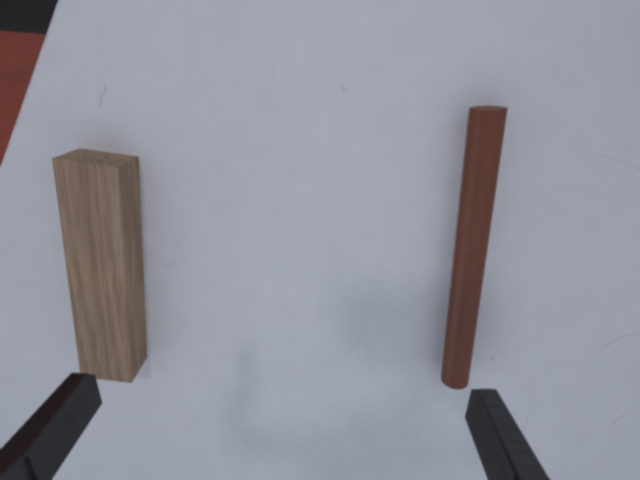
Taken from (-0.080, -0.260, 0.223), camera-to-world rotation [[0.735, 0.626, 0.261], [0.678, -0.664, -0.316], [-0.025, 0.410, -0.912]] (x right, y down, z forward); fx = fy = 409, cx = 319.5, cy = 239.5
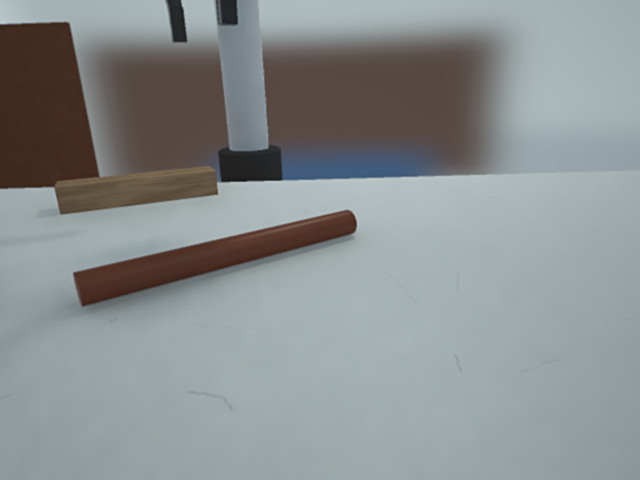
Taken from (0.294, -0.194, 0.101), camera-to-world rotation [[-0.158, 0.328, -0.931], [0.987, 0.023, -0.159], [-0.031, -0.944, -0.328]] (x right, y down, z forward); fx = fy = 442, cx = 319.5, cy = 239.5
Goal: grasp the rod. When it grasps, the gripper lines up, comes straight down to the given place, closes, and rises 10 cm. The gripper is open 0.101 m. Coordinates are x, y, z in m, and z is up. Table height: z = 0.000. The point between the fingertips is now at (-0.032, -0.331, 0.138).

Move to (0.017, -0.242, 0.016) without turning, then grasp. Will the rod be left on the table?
Yes.

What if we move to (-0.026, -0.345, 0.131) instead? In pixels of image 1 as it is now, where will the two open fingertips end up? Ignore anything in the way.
(107, 406) and (436, 419)

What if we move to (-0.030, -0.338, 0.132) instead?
(103, 389) and (447, 402)
